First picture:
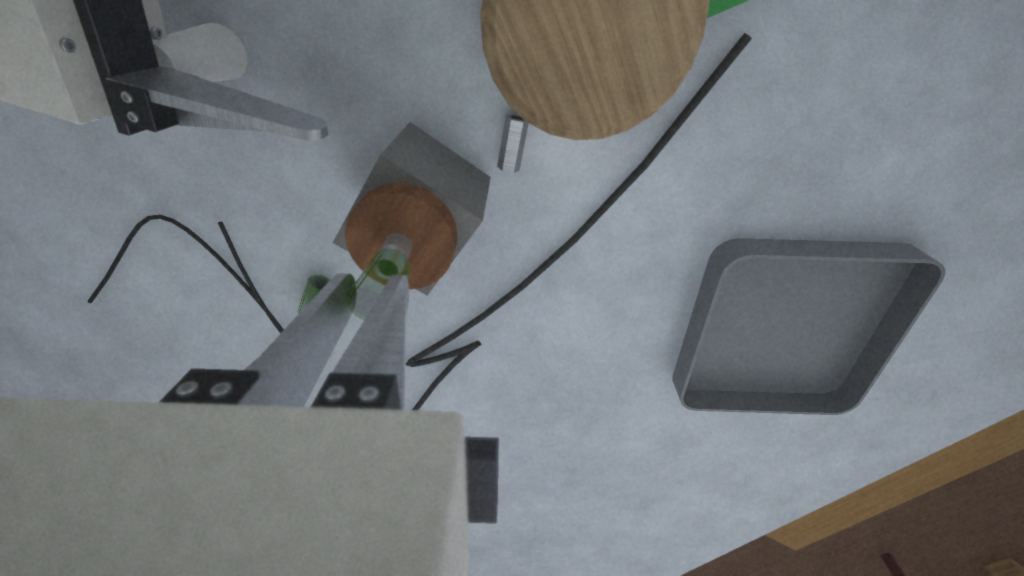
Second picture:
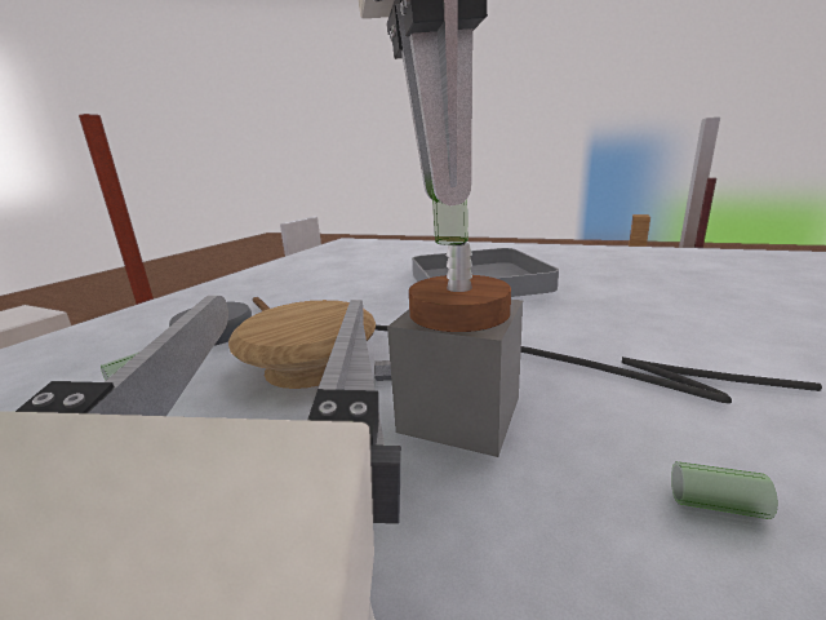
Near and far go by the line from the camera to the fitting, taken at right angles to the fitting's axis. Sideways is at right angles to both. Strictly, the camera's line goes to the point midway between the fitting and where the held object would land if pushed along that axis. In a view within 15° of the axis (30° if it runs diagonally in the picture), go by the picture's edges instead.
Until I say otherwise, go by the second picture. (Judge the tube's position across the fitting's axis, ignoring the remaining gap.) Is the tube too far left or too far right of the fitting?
left
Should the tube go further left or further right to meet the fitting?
right
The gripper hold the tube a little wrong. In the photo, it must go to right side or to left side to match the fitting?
Right side
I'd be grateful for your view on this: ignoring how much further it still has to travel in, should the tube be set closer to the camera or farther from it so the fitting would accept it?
closer
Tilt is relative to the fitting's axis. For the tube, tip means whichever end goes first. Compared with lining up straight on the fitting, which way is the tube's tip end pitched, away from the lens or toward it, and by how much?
Away from the lens, 3°
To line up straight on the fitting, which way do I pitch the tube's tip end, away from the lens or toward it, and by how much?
Toward the lens, 3°
